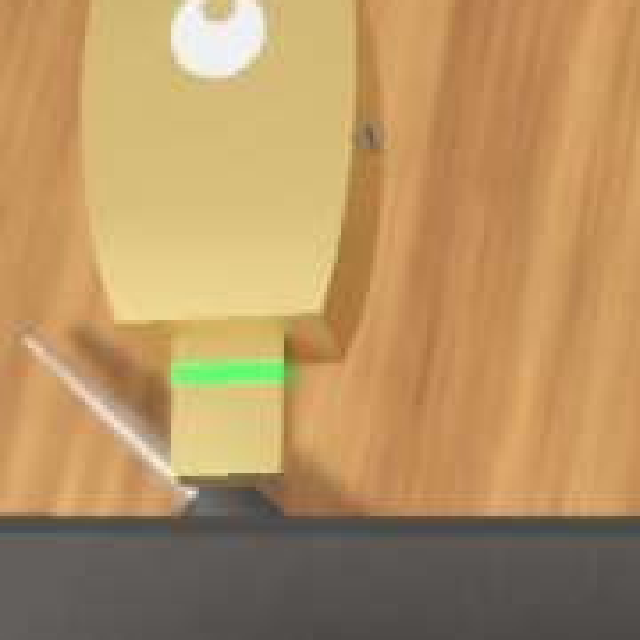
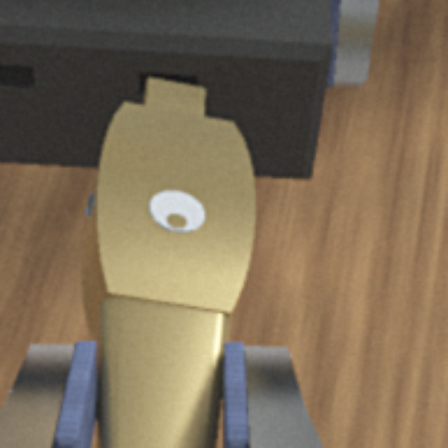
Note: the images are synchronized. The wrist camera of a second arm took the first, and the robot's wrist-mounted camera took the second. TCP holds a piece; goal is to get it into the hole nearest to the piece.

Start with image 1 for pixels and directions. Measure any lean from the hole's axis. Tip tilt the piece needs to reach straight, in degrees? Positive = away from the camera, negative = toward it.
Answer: +3°
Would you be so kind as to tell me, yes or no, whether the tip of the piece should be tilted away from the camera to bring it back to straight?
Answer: Yes
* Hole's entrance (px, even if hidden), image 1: [242, 532]
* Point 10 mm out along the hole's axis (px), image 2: [166, 137]
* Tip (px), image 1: [230, 480]
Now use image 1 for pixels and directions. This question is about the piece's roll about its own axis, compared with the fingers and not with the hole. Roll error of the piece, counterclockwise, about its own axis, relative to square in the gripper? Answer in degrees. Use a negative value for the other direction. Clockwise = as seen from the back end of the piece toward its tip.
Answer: -12
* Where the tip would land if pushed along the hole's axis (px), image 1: [230, 527]
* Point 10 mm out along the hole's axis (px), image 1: [243, 375]
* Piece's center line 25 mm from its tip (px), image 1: [238, 98]
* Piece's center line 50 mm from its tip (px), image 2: [157, 424]
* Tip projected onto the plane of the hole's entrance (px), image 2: [174, 76]
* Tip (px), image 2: [174, 91]
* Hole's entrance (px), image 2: [169, 86]
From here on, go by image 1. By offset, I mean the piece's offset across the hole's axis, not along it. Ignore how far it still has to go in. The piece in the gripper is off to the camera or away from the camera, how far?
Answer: To the camera, 1.4 mm.
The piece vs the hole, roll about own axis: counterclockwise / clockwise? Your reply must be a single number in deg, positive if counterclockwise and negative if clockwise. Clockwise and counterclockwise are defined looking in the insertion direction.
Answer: -9
